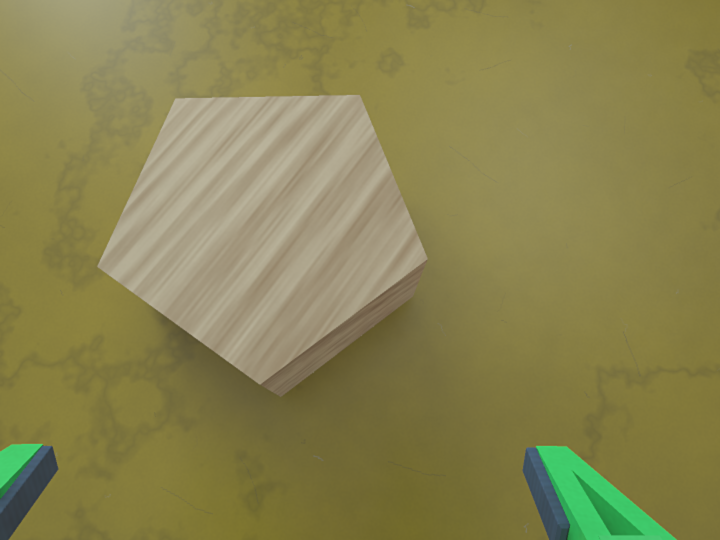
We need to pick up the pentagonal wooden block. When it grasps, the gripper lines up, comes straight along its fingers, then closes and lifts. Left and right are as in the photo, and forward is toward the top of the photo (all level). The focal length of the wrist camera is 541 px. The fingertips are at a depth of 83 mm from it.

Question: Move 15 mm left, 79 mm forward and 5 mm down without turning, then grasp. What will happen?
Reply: The fingers miss it, and close on air.

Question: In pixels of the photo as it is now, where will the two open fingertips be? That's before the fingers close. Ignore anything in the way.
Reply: (62, 51) and (409, 54)

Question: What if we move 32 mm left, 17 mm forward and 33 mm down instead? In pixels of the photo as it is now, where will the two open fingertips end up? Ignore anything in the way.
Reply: (4, 371) and (329, 373)

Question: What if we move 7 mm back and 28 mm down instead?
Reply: (124, 490) and (485, 491)
